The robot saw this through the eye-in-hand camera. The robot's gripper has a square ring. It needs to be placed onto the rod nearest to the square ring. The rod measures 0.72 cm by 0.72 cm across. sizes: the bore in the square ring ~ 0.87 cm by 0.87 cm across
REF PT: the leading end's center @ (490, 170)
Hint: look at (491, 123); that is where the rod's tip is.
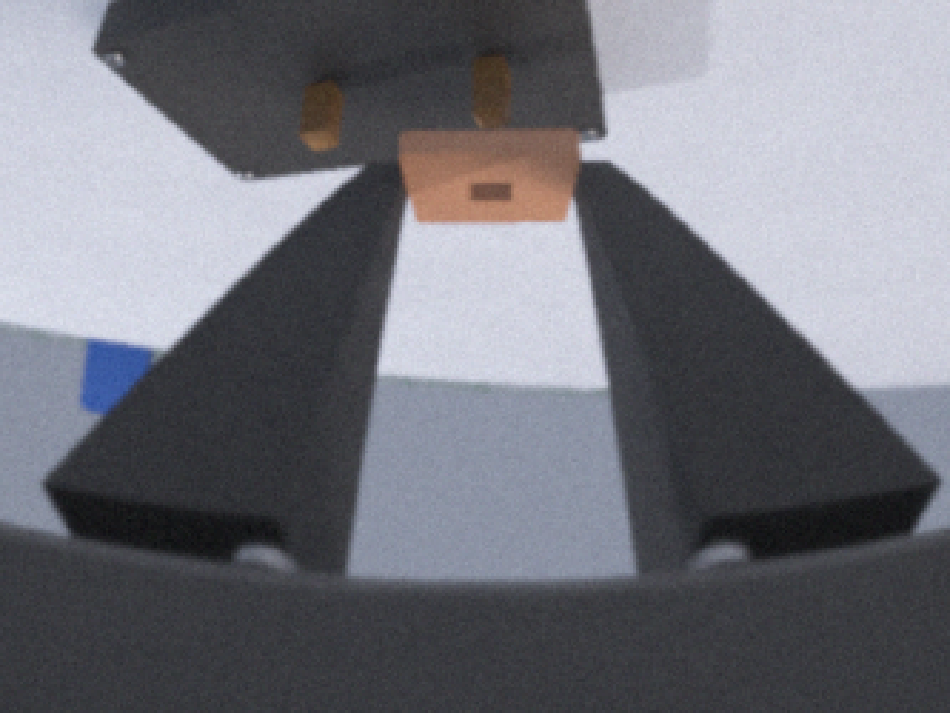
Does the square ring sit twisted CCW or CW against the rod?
It sits twisted 13° CW.
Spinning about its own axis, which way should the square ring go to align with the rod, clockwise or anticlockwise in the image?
It should go anticlockwise.
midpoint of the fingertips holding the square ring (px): (490, 168)
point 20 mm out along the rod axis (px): (492, 207)
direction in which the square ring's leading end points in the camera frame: [-0.01, -0.91, 0.42]
